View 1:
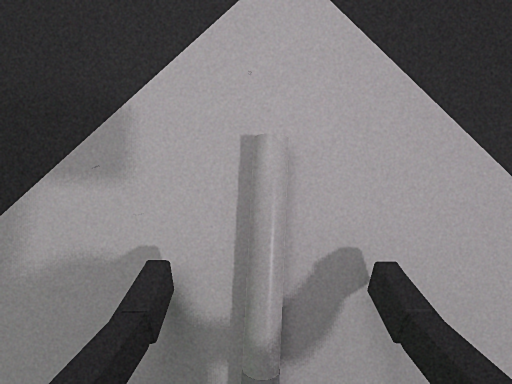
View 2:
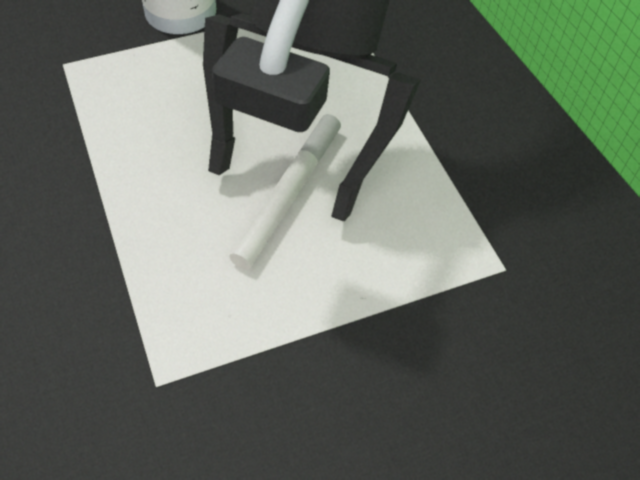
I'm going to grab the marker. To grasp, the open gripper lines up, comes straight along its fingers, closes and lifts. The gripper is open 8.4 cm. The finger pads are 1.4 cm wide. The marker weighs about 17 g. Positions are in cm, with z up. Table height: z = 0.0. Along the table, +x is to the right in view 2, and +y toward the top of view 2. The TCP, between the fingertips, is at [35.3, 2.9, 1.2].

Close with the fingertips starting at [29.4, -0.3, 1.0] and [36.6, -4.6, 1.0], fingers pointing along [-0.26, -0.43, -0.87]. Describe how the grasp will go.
It's held firmly, and lifts cleanly.
